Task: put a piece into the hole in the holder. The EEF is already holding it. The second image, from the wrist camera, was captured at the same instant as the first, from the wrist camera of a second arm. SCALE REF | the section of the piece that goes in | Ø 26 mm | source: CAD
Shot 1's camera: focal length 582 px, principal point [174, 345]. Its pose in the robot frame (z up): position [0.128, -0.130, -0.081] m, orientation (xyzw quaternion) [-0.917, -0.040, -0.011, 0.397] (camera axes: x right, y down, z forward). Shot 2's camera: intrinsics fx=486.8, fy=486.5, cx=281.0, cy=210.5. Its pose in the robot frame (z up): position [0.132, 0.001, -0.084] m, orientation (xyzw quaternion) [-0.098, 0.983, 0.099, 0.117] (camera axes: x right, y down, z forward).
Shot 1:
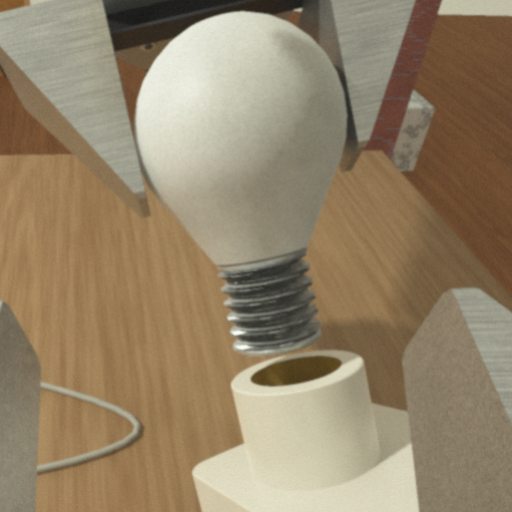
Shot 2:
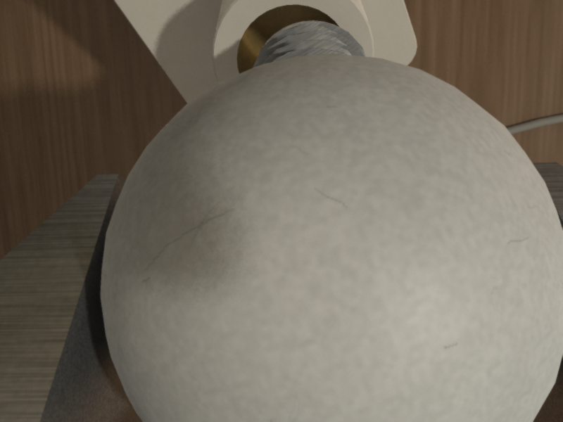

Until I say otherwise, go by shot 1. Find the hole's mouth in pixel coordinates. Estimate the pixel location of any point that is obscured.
[295, 370]

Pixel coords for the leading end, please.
[277, 343]

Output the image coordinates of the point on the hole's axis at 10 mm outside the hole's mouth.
[288, 337]

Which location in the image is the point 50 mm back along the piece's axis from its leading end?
[244, 164]

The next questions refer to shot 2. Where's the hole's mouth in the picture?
[293, 61]

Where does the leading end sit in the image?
[310, 76]

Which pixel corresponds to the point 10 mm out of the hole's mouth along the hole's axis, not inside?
[294, 82]

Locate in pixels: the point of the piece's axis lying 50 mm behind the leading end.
[322, 230]

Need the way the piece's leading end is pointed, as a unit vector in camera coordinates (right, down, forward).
[0.01, -0.65, 0.76]

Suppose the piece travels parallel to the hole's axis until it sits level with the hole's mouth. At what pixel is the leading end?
[308, 57]

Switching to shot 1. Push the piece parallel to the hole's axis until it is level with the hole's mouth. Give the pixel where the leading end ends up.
[283, 374]

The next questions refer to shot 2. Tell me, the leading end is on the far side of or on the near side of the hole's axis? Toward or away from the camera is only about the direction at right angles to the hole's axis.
near side

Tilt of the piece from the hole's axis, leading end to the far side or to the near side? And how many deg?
far side, 2.0 deg

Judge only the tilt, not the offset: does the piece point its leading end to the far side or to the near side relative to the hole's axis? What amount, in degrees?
far side, 2.0 deg
